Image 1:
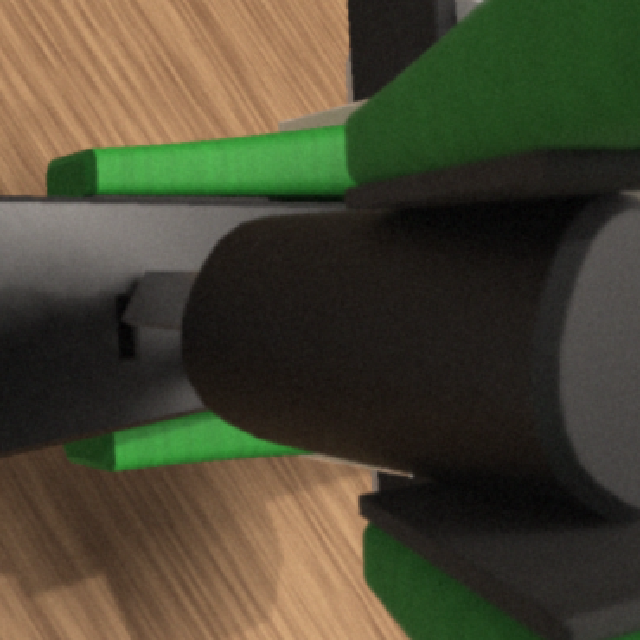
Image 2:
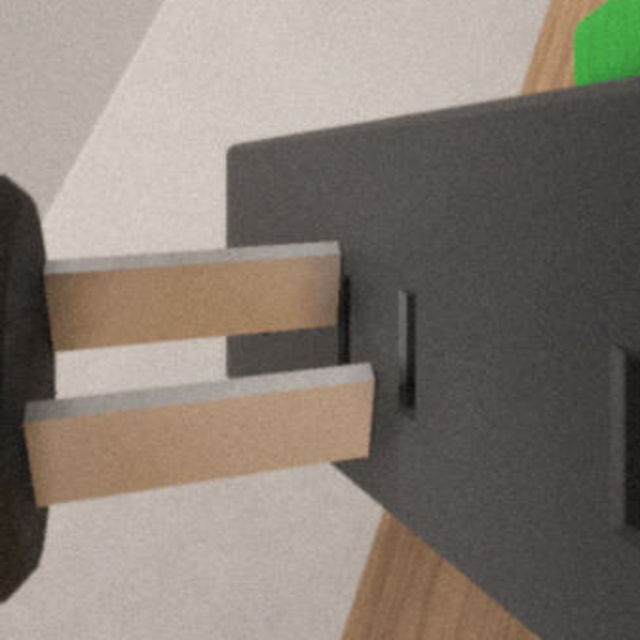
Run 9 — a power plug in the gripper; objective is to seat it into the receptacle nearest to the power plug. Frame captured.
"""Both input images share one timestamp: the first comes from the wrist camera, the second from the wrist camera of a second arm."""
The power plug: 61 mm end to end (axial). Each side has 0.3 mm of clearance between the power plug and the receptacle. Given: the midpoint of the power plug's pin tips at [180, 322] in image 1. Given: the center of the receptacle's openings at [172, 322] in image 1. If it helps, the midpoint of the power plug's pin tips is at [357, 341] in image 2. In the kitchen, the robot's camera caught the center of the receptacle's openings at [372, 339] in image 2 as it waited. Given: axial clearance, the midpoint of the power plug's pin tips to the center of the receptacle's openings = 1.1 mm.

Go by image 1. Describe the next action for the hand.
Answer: Swing the power plug's rear end 3° up in the image and 8° farther from the camera, pivoting on its tip. Turn it 32° counterclockwise, as seen from its rear end. Then guide it straight in.
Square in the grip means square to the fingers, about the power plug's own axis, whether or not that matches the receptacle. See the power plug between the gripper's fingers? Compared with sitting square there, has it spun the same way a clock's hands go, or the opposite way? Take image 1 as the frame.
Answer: It has spun the same way as a clock's hands, by 32°.
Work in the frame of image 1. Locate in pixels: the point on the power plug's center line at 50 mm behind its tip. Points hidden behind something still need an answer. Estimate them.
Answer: [525, 350]
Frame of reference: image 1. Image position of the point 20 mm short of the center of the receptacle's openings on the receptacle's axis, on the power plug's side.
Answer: [296, 320]
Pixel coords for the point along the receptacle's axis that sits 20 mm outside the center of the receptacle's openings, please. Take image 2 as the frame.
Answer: [22, 370]
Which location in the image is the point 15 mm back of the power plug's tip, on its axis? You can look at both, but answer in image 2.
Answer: [101, 368]
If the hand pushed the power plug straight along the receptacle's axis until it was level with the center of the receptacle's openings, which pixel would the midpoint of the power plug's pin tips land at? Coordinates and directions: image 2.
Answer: [373, 340]
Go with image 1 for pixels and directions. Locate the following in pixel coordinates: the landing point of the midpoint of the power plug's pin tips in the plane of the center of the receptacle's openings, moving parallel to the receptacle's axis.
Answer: [174, 322]
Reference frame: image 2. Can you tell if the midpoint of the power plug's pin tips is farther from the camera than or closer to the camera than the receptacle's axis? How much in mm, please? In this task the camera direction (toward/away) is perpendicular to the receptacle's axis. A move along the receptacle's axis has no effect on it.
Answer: 0 mm
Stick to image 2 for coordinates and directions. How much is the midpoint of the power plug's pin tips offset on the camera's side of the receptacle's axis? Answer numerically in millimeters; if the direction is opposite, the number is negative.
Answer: 0
